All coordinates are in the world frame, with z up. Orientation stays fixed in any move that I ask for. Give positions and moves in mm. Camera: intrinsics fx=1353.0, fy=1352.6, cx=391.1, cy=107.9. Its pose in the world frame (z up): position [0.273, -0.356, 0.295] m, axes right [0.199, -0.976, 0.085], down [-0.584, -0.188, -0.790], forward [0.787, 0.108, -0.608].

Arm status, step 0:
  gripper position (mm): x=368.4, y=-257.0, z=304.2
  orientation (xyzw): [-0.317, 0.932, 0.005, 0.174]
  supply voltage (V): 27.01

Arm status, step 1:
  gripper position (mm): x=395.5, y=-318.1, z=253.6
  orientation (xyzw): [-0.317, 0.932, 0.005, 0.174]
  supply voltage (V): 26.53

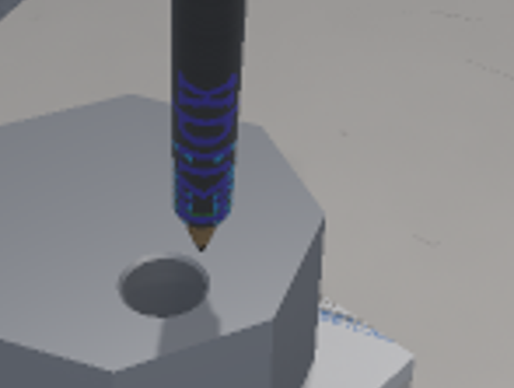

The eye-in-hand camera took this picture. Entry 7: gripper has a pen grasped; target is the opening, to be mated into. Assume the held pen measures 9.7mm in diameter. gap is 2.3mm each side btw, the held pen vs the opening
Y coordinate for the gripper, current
-318.1 mm
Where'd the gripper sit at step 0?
x=368.4, y=-257.0, z=304.2
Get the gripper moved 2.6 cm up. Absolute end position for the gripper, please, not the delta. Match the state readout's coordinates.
x=395.5, y=-318.1, z=279.6
